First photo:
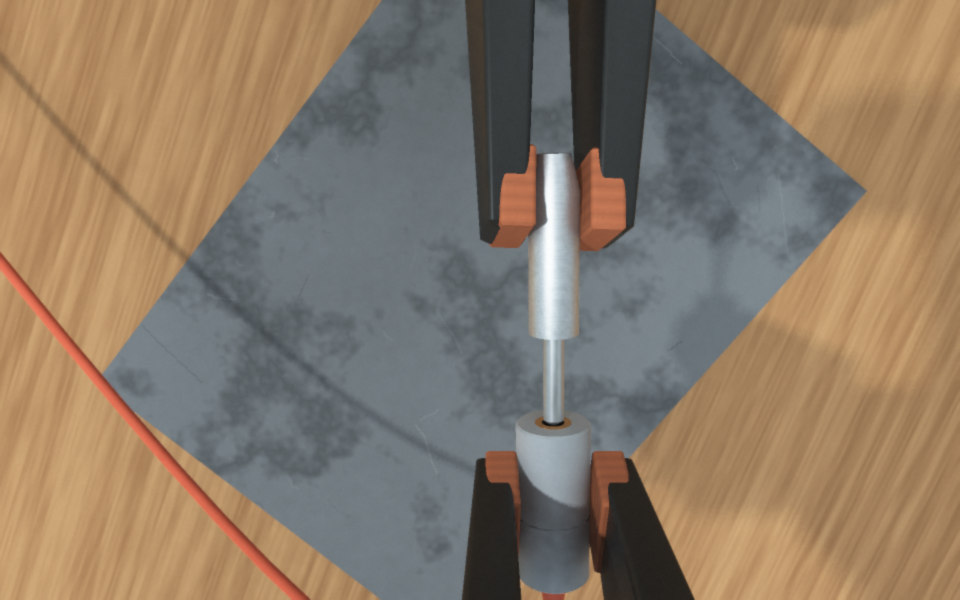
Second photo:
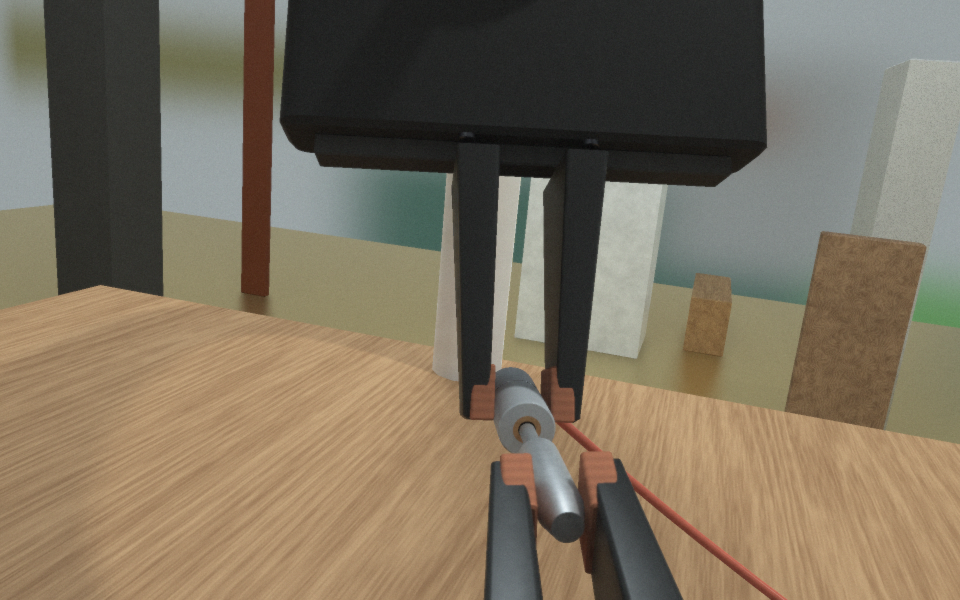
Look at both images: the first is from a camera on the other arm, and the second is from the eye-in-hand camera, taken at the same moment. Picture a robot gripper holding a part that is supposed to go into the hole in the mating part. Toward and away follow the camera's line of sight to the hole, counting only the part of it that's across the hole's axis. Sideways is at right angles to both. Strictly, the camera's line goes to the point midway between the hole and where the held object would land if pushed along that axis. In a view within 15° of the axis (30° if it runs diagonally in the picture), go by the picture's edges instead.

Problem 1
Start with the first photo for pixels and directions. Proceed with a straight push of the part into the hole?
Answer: Yes. It's lined up and straight, so guide it straight in.

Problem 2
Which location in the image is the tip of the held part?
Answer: (553, 421)

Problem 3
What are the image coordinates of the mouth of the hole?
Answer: (553, 422)

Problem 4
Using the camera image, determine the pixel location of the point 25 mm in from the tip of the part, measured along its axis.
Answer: (553, 297)

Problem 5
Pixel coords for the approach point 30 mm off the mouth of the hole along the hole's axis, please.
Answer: (552, 272)

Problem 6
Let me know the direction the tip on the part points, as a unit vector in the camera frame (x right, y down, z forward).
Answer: [0.02, 0.97, 0.22]

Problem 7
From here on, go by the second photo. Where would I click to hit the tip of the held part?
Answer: (526, 430)

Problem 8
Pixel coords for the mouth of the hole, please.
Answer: (526, 429)

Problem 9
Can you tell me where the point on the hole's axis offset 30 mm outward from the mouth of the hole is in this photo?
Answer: (548, 478)

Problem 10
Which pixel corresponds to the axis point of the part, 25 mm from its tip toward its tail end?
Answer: (543, 469)

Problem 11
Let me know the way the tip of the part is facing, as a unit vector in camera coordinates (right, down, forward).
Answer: [-0.08, -0.18, 0.98]

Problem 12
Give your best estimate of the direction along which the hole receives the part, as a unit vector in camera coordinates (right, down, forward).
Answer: [-0.08, -0.18, 0.98]

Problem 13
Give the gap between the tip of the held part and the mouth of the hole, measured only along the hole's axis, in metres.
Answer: 0.0002

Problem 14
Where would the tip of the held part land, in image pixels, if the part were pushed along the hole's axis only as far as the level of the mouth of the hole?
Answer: (526, 429)

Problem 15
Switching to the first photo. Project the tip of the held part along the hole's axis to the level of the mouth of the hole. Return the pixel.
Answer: (553, 422)
